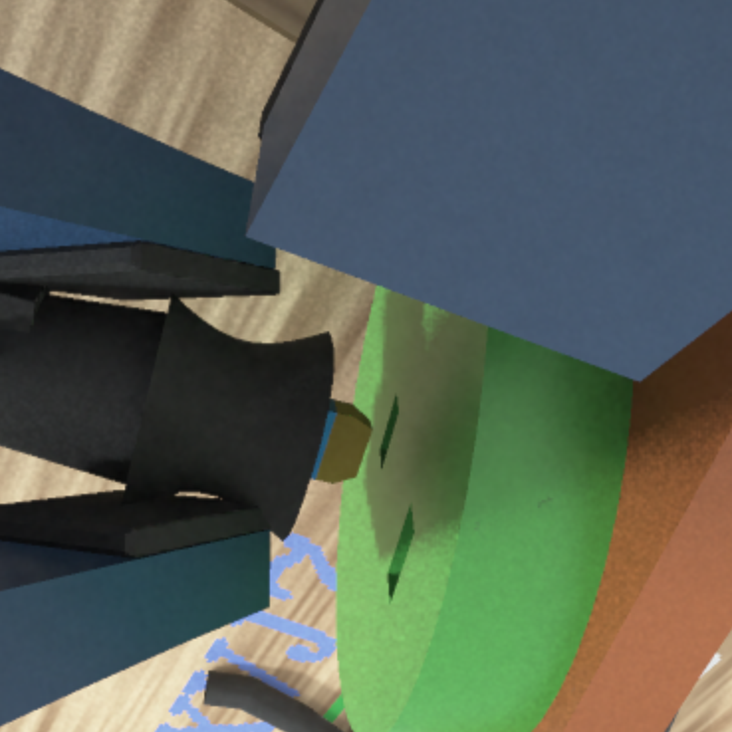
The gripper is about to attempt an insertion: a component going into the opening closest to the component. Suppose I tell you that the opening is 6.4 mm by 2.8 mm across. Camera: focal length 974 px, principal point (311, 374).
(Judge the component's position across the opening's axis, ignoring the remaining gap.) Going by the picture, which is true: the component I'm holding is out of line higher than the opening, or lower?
lower
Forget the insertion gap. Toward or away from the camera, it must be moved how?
Away from the camera
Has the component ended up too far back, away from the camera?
No
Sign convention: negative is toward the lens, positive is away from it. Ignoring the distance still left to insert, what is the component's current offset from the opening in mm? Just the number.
-3.2
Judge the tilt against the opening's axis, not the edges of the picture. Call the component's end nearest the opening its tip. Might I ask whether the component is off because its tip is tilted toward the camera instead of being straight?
No
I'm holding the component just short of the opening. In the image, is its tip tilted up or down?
Down
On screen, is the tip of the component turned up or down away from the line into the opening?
down
